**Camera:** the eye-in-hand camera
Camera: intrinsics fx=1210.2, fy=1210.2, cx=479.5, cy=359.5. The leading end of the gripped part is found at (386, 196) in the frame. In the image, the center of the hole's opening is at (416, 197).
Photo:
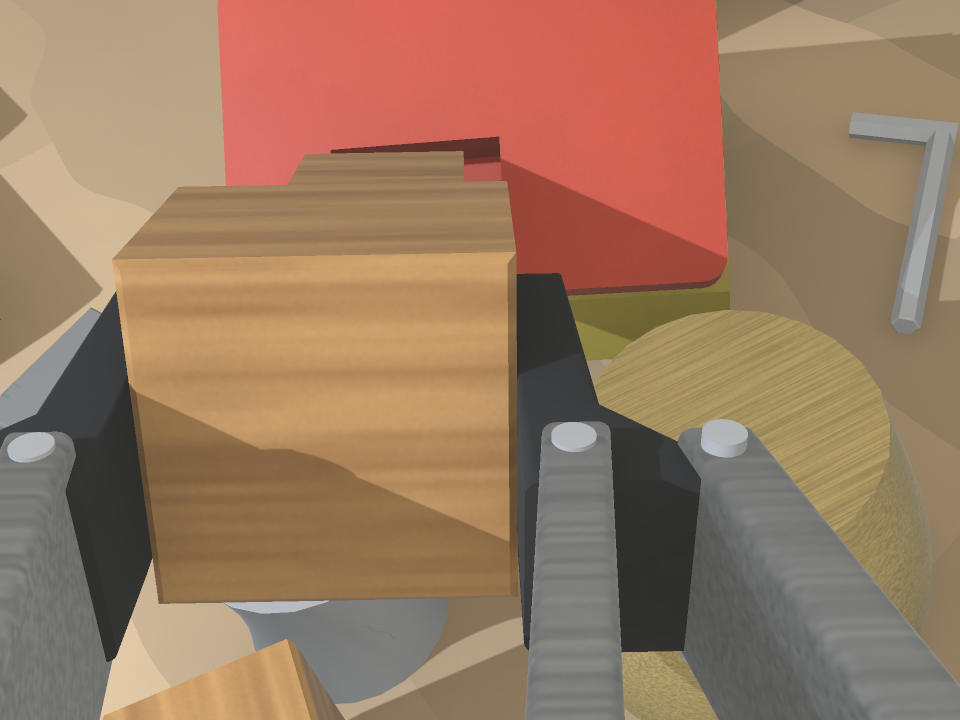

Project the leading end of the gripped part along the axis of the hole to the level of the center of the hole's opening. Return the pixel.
(394, 200)

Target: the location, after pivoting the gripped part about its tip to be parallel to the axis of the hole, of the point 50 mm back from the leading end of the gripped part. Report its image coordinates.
(310, 157)

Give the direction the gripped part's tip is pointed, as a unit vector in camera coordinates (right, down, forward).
[-0.01, -0.37, 0.93]

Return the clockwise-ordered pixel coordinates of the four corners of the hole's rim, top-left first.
(330, 149), (499, 136), (504, 247), (335, 257)

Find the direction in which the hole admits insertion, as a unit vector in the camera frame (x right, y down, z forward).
[0.17, -0.01, 0.99]

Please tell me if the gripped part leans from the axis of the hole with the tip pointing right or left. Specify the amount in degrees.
left, 10°

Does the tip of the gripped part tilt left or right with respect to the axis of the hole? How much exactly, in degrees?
left, 10°

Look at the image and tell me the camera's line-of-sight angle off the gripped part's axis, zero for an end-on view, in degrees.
15°

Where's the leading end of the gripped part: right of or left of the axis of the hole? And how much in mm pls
left, 4.6 mm

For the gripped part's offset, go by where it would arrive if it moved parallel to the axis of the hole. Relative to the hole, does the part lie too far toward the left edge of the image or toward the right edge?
It lies too far toward the left edge.

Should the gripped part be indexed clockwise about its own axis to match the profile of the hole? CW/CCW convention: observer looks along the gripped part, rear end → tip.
no

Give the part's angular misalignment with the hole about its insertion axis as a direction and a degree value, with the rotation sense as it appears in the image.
clockwise 4 deg

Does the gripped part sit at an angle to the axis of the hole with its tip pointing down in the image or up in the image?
up

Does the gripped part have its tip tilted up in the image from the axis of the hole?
yes

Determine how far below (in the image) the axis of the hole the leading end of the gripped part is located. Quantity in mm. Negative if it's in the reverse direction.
0.4

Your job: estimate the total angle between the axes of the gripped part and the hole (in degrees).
24°
